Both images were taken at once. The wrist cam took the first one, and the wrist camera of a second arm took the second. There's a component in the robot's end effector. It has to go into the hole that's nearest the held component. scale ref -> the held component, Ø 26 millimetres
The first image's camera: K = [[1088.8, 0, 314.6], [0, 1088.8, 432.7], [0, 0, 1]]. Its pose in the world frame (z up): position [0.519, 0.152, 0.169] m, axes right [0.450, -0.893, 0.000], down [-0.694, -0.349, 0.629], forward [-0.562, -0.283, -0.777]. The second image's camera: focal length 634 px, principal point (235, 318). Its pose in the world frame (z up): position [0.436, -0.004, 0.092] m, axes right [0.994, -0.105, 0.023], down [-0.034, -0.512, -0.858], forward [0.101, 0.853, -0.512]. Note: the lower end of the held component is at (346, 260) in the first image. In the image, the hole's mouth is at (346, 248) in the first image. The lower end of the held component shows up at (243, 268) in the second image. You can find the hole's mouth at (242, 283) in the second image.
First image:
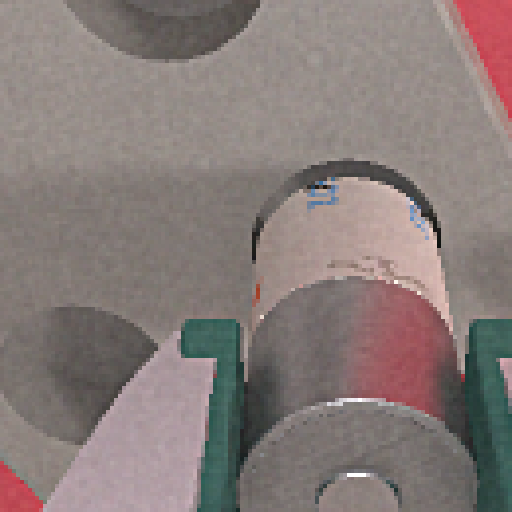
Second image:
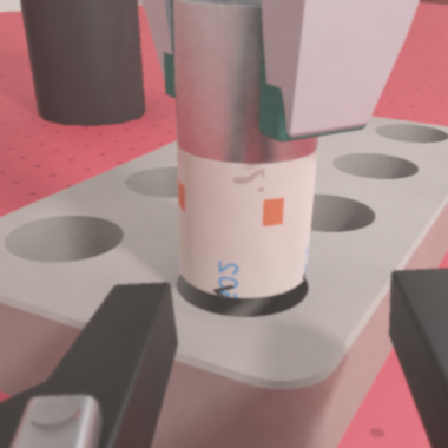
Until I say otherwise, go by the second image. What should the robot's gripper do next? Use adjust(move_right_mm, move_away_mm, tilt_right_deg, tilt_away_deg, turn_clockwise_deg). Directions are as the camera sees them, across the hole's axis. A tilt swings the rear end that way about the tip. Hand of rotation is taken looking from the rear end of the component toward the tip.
adjust(0.0, 0.0, 0, 0, 0)
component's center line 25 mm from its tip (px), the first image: (351, 362)
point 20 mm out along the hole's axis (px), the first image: (349, 325)
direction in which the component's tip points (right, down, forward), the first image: [0.00, -0.63, 0.78]
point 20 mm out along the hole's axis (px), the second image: (245, 191)
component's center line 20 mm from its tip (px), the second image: (246, 174)
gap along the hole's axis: 3.4 mm
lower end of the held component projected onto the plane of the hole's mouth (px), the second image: (242, 283)
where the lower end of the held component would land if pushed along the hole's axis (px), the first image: (346, 248)
